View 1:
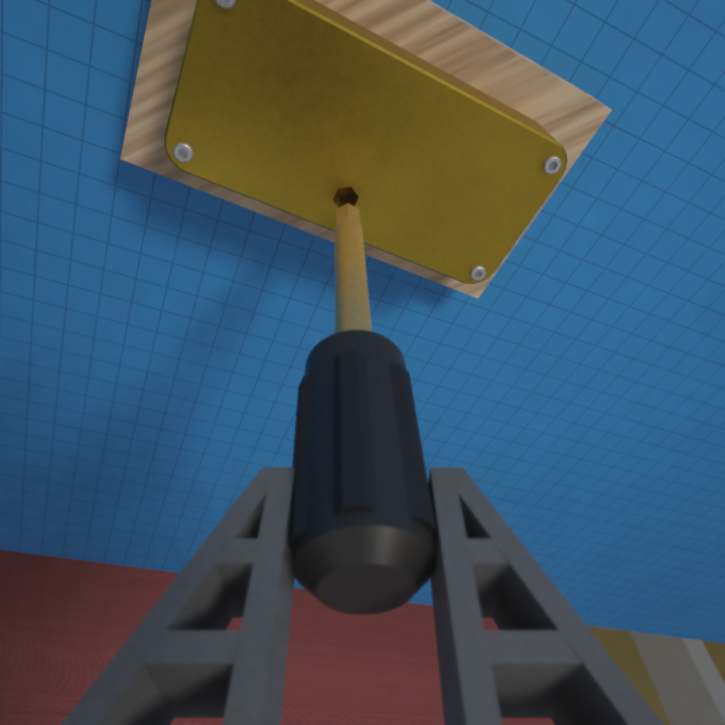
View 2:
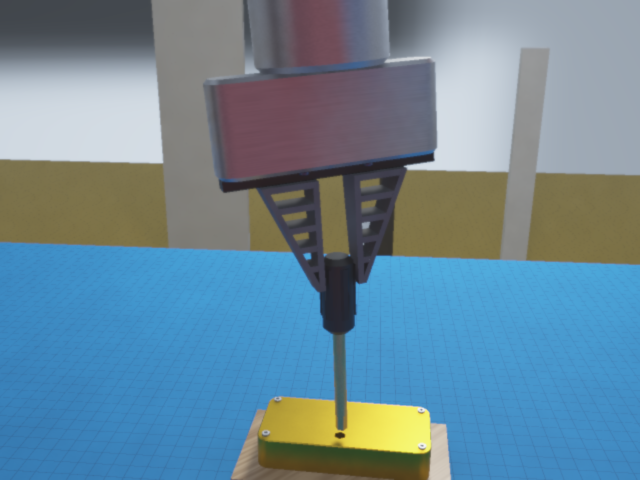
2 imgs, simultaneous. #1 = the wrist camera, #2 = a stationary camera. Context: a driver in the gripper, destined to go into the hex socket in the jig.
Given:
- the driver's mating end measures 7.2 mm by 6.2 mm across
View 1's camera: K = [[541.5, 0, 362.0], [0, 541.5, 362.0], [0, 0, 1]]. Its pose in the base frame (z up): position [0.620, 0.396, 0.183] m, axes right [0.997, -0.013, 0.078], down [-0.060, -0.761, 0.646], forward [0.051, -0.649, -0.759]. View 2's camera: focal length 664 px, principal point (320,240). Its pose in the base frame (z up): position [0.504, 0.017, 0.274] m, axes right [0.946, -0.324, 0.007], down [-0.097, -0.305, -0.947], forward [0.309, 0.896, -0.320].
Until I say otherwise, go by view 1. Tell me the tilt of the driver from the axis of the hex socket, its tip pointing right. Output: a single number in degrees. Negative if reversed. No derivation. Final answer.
2
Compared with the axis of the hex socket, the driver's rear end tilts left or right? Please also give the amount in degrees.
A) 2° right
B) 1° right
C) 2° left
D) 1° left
C
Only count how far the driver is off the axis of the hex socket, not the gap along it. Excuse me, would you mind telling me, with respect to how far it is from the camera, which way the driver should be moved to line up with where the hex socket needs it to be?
Nearer the camera
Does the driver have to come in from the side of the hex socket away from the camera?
Yes
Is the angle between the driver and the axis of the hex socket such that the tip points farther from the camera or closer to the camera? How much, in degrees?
farther, 1°
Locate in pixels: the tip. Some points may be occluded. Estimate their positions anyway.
(347,214)
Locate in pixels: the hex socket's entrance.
(345,198)
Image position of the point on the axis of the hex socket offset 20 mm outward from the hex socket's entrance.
(350,231)
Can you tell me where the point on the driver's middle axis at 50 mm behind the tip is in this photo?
(352,317)
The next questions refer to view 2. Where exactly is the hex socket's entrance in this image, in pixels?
(340,435)
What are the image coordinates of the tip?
(341,428)
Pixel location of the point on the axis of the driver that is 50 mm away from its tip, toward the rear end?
(339,352)
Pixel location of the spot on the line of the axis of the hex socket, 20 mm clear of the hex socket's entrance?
(340,406)
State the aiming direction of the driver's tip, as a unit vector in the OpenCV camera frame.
[0.03, 0.95, 0.31]
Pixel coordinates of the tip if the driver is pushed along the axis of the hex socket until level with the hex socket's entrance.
(341,437)
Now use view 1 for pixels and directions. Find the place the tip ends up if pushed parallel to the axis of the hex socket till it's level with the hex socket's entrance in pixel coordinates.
(346,205)
